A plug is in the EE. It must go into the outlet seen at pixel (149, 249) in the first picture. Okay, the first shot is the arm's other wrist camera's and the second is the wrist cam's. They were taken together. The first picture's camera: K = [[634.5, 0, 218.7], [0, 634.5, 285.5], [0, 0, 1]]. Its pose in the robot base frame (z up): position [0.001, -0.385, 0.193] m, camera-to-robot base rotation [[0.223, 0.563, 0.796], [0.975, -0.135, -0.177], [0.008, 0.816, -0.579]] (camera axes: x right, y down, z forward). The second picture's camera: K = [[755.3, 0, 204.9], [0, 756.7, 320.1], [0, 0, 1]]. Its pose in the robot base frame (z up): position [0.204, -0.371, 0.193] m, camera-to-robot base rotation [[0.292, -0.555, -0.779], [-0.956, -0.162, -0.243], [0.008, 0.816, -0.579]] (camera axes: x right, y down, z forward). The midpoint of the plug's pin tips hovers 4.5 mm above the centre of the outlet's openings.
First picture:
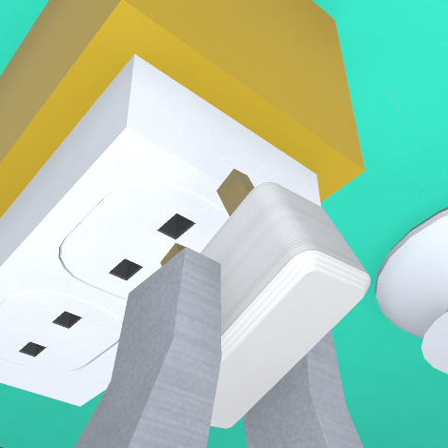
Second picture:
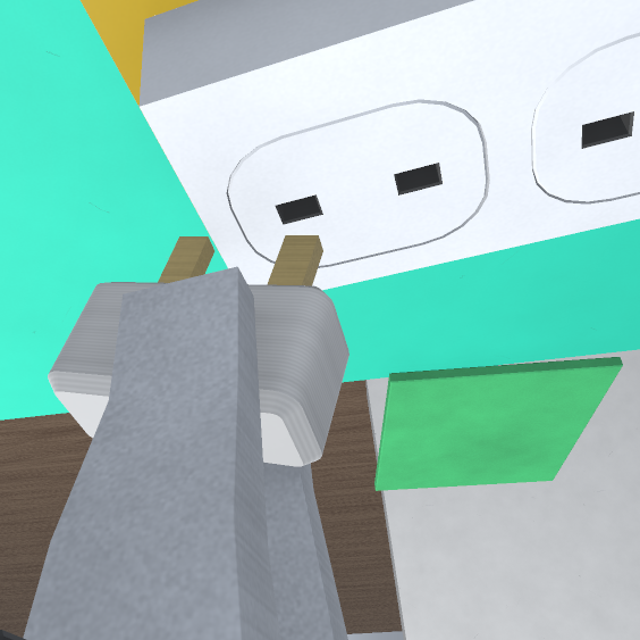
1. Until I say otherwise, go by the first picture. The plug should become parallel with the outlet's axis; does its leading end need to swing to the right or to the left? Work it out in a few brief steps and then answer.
Leading end at [201, 219]
30 mm back along its center line: [245, 313]
If it were straight, that would be at [200, 334]
The difference has a component of 42.3 px to the right
At about 5.15 px/mm, that's 42.3 / 5.15 = 8.2 mm
Its tail end leans asin(8.2 / 30) = 16° that way, so its leading end points to the left
Answer: Right
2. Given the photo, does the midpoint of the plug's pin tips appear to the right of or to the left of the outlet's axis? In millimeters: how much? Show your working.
Leading end at [201, 219], outlet at [149, 249]
Gap along the axis ≈ 4.5 mm
Pushed straight in, it lands at [201, 204]
Its miss has a component of 50.0 px to the right
Scale that way ≈ 4.22 px/mm
Offset = 50.0 / 4.22 = 11.8 mm
Answer: Right, 11.8 mm
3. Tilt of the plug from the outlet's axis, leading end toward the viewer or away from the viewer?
Away
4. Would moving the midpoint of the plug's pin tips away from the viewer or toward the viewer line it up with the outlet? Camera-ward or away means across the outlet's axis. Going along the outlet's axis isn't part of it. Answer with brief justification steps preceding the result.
The first picture: leading end at [201, 219], outlet at [149, 249]
The second picture: leading end at [249, 241], outlet at [357, 195]
Let g be the gap along the axis, d the offset away from the first picture's camera, and s the offset to the right in the first picture
s ≈ 11.9 mm
In the first picture it looks -7.6 mm out along the axis: 0.78 g + 0.62 d - 0.03 s = -7.6
In the second picture it looks 4.5 mm out along the axis: 0.72 g - 0.44 d - 0.53 s = 4.5
Solving: g = 4.4 mm, d = -17.3 mm
Answer: Away
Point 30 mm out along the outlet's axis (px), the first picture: [142, 355]
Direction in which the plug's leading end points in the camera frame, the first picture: [-0.30, -0.68, 0.67]
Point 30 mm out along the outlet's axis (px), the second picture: [380, 329]
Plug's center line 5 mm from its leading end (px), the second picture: [241, 260]
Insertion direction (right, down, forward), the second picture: [-0.01, -0.82, 0.58]
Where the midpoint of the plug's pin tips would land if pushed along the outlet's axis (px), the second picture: [248, 223]
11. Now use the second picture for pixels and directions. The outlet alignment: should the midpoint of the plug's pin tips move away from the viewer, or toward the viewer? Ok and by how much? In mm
Toward, 3.9 mm
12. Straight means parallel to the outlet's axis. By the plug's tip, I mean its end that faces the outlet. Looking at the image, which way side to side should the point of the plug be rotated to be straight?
Left
